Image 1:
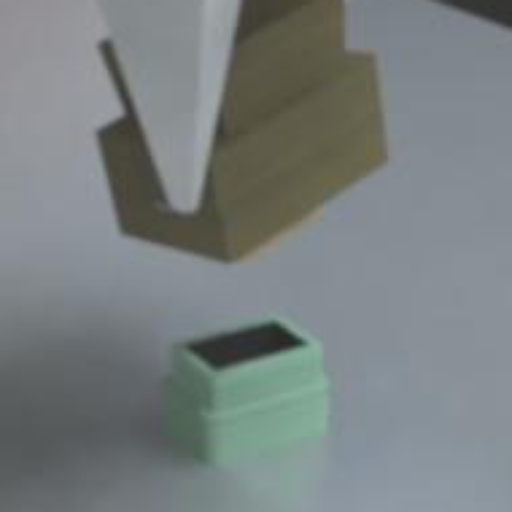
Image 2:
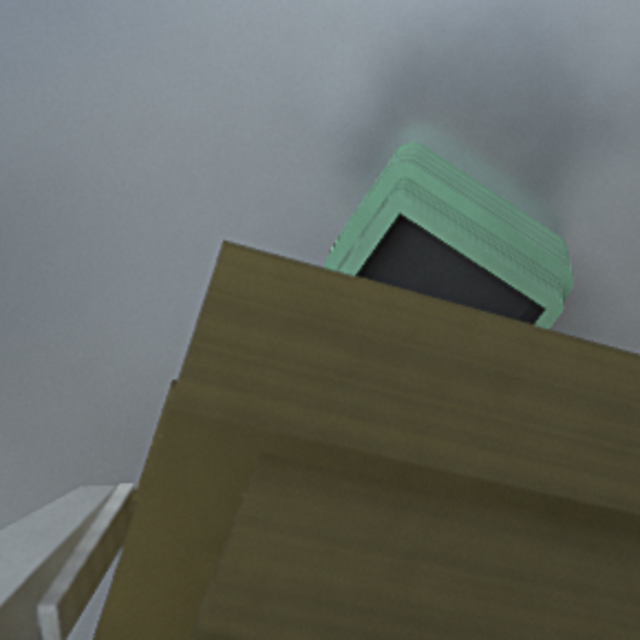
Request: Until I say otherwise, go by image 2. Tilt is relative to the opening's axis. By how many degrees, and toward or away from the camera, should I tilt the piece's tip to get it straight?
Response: 8 degrees, away from the camera.
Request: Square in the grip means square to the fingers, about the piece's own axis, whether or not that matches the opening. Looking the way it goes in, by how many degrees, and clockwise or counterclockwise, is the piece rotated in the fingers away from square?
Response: It's rotated 22° clockwise away from square.
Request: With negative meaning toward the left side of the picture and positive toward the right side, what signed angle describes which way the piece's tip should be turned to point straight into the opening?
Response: +8°
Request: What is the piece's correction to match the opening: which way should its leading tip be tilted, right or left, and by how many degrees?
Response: Right, 8 degrees
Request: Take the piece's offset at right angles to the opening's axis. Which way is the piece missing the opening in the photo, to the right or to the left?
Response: It's missing it to the left.
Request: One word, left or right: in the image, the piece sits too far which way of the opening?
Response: left
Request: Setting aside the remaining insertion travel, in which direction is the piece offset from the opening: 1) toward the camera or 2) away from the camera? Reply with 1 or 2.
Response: 1
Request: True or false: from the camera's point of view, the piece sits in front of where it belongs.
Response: True
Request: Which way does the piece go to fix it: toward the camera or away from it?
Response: Away from the camera, 1 mm.
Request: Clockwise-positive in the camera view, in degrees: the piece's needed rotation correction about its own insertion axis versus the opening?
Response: 14°
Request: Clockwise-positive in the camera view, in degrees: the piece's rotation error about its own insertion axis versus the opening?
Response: -14°
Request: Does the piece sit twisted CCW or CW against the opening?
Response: It sits twisted 14° CCW.
